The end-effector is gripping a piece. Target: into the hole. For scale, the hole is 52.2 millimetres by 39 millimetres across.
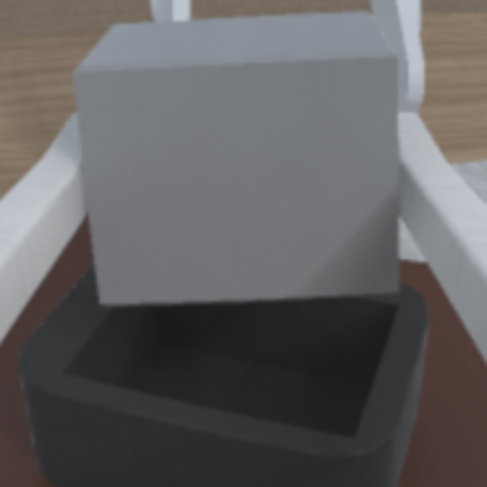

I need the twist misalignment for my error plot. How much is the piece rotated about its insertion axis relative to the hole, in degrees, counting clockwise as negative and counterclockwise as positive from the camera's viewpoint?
17.3°

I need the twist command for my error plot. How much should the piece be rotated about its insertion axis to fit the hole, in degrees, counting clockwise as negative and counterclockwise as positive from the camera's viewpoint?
-17.3°

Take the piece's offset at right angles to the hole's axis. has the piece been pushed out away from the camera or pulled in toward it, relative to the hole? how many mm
pushed out away from the camera, 6.5 mm

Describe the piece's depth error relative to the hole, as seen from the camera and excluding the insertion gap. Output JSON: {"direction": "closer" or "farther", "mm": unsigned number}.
{"direction": "farther", "mm": 6.5}

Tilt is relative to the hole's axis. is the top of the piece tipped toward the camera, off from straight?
no

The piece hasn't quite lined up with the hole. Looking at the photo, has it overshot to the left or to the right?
It has overshot to the right.

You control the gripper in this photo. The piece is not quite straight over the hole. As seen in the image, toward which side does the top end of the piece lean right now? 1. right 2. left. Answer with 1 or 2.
2
